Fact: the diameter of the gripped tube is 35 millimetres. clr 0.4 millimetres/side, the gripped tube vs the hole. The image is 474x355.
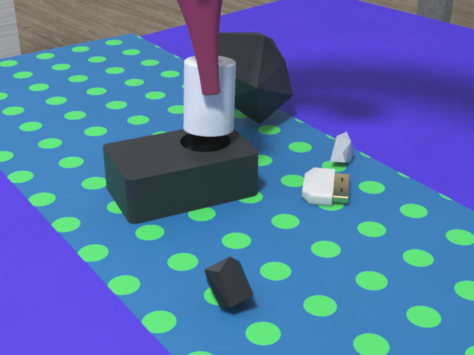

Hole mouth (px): (205, 140)
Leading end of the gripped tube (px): (208, 128)
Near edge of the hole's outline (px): (205, 152)
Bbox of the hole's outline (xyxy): [180, 130, 230, 152]
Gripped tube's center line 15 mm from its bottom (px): (209, 107)
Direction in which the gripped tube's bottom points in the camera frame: [-0.04, 0.93, 0.37]
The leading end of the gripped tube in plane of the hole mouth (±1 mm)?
No
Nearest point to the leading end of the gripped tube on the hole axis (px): (205, 128)
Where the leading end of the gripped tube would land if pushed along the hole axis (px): (208, 140)
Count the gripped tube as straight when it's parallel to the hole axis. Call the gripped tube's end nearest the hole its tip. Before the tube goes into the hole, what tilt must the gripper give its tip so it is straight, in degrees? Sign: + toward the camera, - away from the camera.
-6.8°
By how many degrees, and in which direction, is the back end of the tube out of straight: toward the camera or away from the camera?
6.8°, away from the camera
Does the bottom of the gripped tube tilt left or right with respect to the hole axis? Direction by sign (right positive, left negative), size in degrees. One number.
-2.1
